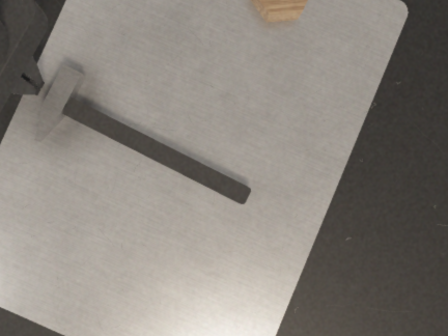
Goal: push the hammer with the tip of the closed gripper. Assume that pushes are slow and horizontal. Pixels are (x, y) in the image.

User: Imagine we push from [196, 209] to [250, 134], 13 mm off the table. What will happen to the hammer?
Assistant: It slides, and turns counterclockwise by about 25° (seen from above).
